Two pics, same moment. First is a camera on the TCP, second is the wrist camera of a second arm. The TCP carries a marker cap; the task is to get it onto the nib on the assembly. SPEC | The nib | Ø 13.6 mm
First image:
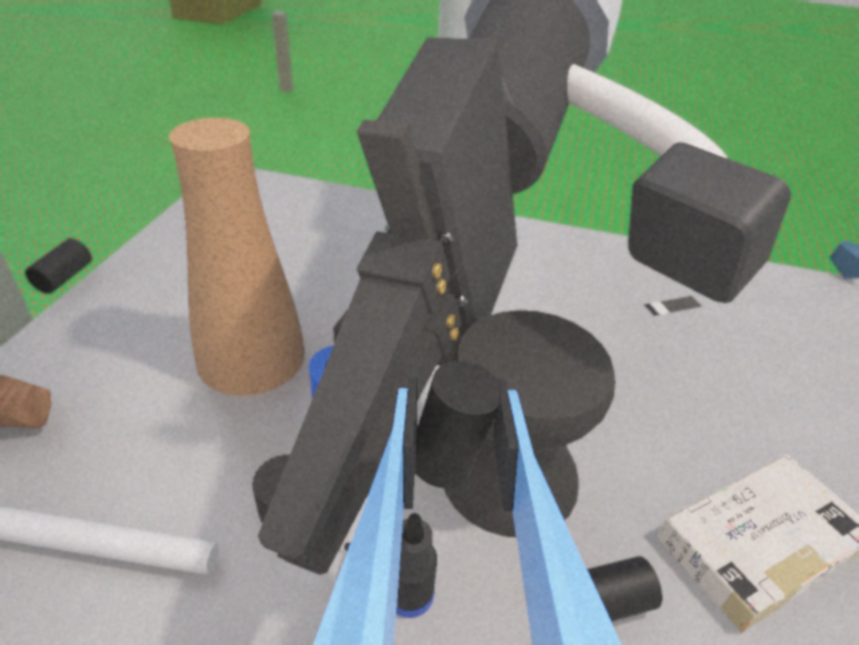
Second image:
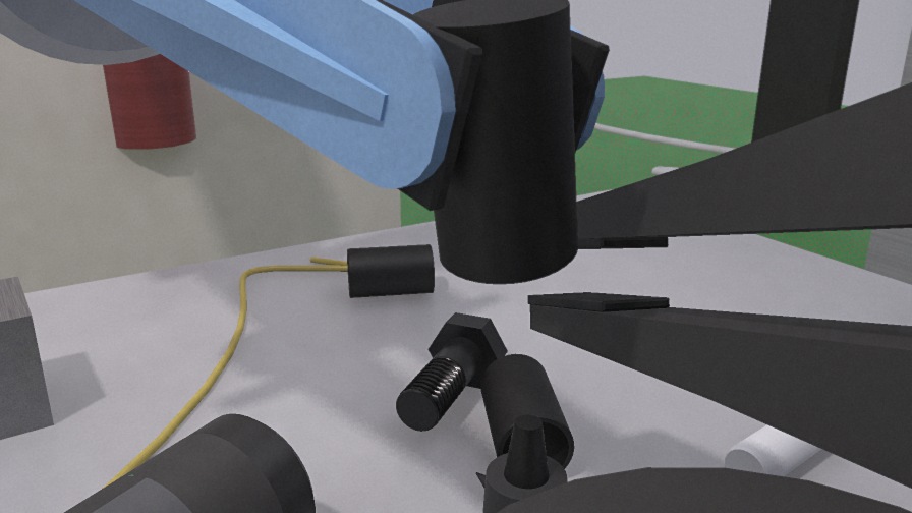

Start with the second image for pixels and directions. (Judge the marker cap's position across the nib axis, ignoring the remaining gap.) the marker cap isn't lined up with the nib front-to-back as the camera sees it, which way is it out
forward, toward the camera
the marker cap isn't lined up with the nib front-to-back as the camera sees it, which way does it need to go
back, away from the camera
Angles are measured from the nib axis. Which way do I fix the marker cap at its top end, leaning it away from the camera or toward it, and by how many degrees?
Away from the camera, 7.5°
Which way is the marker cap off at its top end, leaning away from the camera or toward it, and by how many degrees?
Toward the camera, 7.5°
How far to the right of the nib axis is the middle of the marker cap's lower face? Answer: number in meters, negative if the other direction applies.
-0.0036
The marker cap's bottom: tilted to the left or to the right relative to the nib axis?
right
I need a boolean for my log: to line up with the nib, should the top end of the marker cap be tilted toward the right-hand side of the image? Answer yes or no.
yes
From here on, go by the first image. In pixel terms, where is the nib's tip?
[414, 518]
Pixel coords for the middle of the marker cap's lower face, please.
[440, 461]
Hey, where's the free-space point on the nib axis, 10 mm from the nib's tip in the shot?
[415, 499]
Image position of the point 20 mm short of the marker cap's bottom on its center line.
[457, 413]
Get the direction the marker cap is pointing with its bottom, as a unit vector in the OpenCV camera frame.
[-0.20, 0.75, 0.63]
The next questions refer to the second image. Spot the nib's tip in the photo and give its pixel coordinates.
[528, 422]
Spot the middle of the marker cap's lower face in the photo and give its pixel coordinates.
[508, 251]
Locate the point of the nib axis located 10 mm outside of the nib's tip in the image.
[530, 361]
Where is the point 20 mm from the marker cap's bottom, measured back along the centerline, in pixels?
[496, 99]
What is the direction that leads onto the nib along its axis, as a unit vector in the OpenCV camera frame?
[0.00, 0.94, 0.34]
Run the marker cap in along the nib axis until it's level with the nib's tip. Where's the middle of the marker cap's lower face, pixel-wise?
[503, 440]
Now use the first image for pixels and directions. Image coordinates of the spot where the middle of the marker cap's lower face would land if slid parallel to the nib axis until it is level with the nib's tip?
[434, 518]
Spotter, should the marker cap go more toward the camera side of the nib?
Yes
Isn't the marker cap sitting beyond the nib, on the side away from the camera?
Yes
